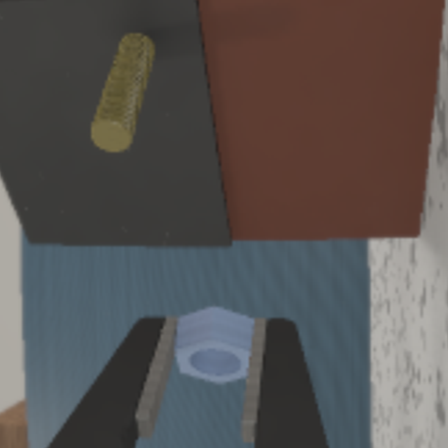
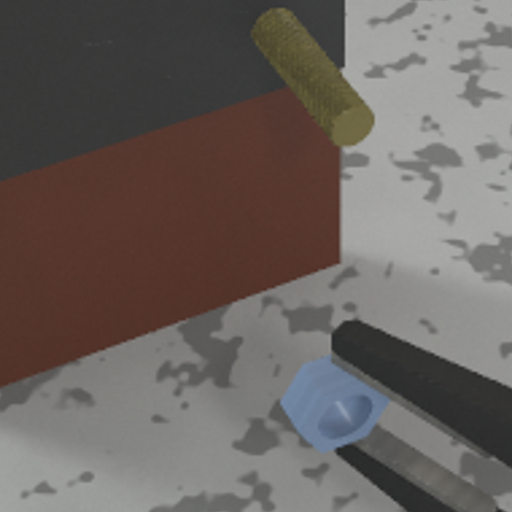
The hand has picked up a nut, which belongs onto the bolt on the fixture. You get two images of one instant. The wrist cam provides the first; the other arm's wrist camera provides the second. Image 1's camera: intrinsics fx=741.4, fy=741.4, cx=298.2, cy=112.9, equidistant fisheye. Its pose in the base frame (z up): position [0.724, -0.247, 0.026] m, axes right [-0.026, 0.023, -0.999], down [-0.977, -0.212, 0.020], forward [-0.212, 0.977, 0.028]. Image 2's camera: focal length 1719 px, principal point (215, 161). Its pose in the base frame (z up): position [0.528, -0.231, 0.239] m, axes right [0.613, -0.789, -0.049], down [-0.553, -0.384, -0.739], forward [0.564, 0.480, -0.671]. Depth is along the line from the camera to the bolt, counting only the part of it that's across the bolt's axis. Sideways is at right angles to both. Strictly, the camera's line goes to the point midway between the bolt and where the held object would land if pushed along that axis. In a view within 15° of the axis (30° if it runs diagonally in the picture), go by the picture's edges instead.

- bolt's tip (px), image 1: (110, 137)
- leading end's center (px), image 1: (218, 329)
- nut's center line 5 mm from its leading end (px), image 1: (216, 353)
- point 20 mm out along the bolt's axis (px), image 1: (87, 218)
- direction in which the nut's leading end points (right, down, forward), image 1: [0.01, -0.64, 0.76]
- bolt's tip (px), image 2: (353, 128)
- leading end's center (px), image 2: (324, 384)
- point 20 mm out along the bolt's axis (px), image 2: (417, 208)
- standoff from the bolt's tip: 28 mm
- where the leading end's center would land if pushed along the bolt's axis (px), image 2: (243, 261)
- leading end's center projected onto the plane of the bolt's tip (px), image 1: (229, 209)
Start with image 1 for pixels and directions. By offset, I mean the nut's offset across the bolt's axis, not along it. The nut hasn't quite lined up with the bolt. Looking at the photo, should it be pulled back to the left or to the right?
It should be pulled back to the left.
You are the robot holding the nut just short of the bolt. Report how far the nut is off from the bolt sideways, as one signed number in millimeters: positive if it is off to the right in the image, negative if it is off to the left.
+25 mm
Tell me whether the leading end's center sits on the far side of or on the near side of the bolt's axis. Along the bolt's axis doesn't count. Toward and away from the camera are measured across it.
far side
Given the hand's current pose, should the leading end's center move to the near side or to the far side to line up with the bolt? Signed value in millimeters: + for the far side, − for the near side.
-13
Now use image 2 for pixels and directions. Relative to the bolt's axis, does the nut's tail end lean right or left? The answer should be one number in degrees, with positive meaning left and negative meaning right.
0
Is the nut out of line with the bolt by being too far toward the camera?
No
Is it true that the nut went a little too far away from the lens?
Yes
